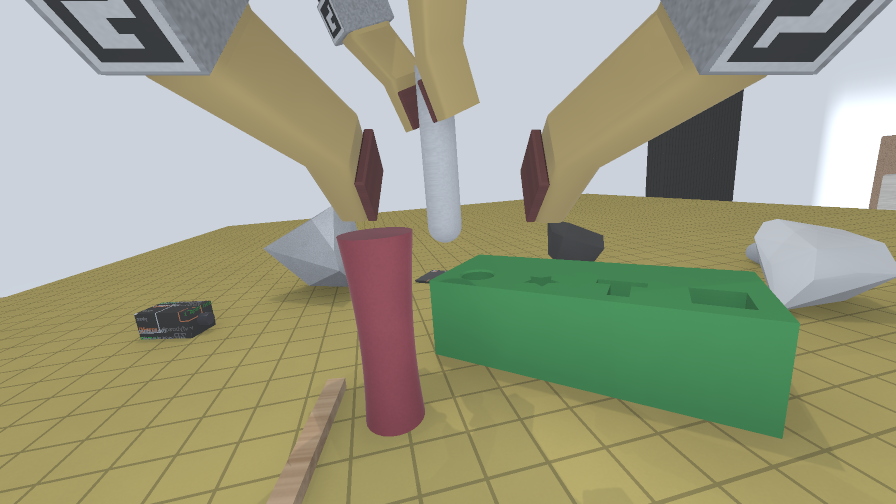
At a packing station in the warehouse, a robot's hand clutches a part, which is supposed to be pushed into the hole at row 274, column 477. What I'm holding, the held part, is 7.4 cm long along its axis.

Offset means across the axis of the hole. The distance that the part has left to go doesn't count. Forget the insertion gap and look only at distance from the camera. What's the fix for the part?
Move it away from the camera.

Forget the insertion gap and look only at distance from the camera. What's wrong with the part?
Too close to the camera.

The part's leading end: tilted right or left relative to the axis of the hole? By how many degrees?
0°

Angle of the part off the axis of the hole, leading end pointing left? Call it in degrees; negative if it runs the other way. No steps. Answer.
0

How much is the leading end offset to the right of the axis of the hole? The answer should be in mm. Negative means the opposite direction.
-13.7

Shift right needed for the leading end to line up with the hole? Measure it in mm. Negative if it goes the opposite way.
13.7

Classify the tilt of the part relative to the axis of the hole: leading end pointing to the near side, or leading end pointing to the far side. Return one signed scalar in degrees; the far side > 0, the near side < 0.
0

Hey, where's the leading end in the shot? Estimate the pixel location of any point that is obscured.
(446,242)

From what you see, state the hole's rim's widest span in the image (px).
32

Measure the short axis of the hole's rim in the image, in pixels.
9

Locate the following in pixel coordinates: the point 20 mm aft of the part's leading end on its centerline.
(442,198)

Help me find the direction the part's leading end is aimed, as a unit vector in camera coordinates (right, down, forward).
[0.07, 0.98, 0.20]

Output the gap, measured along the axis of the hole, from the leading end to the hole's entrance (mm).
17.8

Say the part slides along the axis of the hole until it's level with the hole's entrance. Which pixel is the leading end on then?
(448,279)

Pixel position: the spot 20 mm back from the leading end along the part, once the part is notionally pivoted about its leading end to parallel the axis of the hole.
(442,198)

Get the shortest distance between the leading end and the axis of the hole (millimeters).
14.6

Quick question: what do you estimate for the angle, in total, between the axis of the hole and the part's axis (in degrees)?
0
